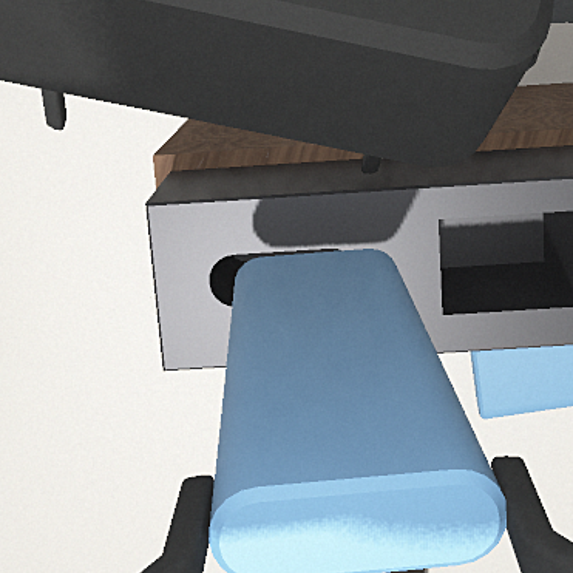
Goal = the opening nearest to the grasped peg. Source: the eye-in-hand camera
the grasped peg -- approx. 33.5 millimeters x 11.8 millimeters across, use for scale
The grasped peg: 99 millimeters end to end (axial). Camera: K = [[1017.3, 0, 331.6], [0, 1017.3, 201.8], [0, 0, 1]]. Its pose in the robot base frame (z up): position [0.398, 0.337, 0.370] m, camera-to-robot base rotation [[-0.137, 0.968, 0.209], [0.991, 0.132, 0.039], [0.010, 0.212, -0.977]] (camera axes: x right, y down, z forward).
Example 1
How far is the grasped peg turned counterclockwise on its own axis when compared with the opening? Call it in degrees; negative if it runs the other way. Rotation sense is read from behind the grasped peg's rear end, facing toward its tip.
0
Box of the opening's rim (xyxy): [209, 248, 358, 306]
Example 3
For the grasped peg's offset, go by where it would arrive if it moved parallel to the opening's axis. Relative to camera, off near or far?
Near
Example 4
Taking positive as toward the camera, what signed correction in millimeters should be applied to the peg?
-6.7 mm
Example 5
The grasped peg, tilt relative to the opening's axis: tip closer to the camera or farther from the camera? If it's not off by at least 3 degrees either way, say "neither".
neither
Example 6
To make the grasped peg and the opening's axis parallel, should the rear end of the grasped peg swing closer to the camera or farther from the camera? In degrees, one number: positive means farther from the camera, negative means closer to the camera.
0
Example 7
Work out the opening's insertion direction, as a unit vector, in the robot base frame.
[0.00, 0.00, -1.00]
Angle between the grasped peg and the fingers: 3 degrees
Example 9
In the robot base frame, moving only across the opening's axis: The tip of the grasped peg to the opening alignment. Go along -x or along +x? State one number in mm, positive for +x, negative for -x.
7.1
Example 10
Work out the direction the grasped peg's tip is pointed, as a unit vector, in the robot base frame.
[0.01, -0.05, -1.00]
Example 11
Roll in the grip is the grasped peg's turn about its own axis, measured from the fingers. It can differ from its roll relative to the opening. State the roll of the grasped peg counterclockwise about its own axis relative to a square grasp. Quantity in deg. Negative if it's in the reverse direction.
0
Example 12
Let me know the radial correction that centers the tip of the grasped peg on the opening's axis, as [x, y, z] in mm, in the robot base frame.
[7.1, -6.6, 0.0]
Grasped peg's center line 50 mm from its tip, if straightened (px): (314, 370)
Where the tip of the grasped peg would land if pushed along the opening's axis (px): (316, 251)
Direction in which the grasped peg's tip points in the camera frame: [-0.06, -0.21, 0.98]
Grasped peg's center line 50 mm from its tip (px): (331, 368)
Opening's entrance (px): (284, 277)
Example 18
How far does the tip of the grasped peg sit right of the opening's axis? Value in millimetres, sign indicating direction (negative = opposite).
7.0
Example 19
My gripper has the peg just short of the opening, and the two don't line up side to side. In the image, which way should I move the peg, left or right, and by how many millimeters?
Left, 7.0 mm
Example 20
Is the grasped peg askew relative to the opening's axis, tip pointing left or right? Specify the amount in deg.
Left, 3 degrees
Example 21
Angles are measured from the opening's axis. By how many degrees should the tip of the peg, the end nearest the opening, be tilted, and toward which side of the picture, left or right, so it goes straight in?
3° to the right
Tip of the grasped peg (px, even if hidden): (316, 279)
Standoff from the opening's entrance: 21.7 mm
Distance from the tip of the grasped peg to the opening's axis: 9.7 mm
